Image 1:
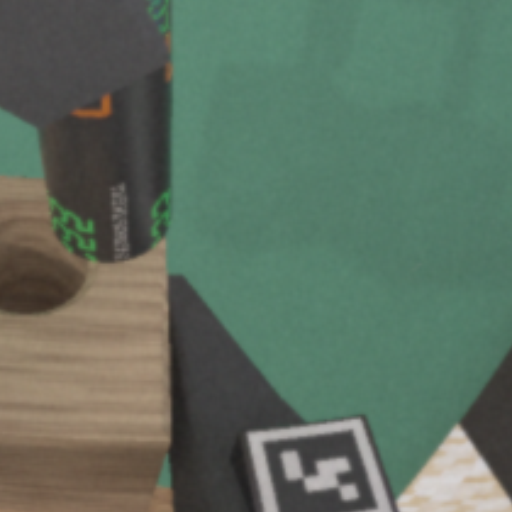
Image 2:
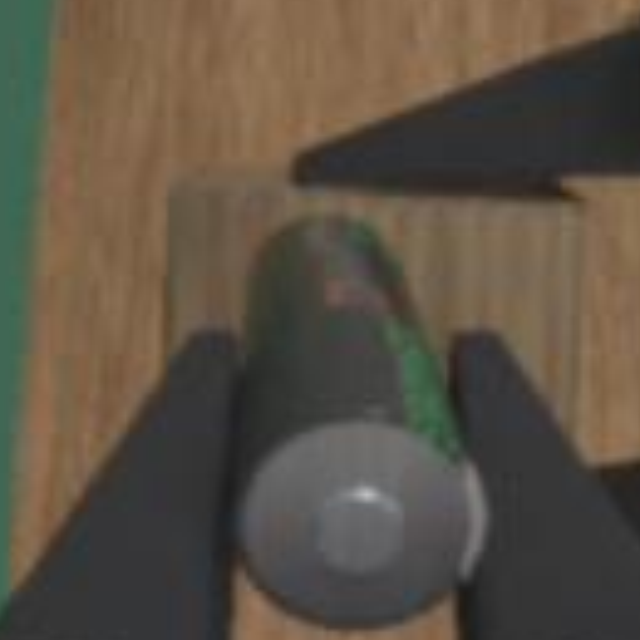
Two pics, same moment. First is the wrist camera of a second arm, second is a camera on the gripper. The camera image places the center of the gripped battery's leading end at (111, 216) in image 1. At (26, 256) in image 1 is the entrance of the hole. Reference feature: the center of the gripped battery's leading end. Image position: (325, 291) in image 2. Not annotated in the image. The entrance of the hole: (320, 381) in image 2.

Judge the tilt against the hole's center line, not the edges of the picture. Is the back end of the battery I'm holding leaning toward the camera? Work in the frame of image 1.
Yes.
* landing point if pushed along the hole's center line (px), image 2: (325, 275)

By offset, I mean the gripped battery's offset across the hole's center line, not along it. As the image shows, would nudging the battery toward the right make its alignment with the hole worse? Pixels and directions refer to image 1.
Yes

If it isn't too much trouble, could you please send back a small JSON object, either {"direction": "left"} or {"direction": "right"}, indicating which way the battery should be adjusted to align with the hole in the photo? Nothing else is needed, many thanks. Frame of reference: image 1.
{"direction": "left"}

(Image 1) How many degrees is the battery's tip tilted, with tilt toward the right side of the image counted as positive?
6°
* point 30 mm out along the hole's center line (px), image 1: (21, 120)
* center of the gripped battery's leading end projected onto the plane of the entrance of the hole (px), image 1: (107, 260)
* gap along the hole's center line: 11.2 mm
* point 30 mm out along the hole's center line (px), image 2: (319, 447)
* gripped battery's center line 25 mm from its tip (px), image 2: (335, 359)

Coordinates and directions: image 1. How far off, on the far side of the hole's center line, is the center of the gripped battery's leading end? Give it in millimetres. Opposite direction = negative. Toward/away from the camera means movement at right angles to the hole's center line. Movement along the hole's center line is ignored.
-0.6

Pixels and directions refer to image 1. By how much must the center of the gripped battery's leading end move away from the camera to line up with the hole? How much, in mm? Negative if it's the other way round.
0.6

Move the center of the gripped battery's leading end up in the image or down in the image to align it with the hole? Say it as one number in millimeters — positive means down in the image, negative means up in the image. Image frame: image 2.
13.2

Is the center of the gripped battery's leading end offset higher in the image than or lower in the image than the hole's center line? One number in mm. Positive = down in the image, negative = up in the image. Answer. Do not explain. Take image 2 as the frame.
-13.2
